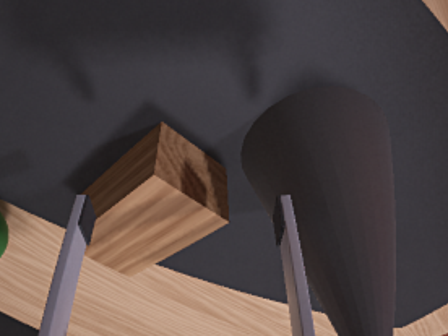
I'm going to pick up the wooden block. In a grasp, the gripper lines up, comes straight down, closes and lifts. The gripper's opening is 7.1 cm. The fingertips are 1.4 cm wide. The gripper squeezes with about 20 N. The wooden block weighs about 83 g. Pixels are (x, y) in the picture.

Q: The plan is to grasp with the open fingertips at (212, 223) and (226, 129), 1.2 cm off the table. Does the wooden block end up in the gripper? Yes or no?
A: No
